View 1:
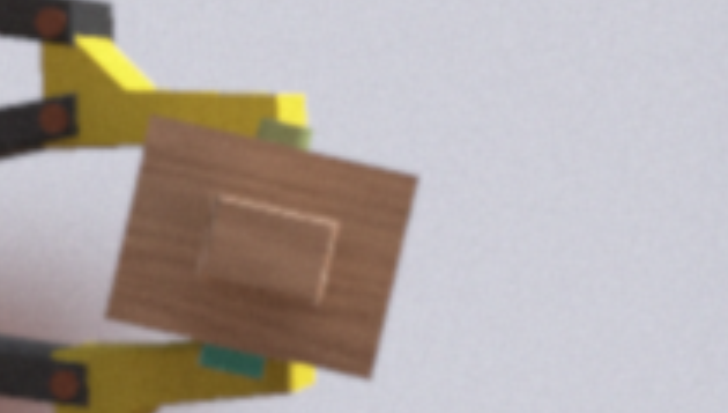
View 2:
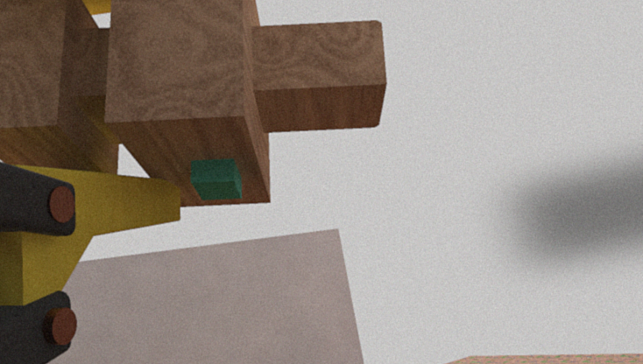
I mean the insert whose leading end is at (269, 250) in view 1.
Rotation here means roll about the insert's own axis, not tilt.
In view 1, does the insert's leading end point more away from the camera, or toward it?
toward
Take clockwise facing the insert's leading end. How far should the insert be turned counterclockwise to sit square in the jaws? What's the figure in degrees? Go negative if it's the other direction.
15
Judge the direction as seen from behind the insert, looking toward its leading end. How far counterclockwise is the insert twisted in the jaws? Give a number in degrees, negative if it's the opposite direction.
15
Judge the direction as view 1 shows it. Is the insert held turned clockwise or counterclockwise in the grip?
clockwise
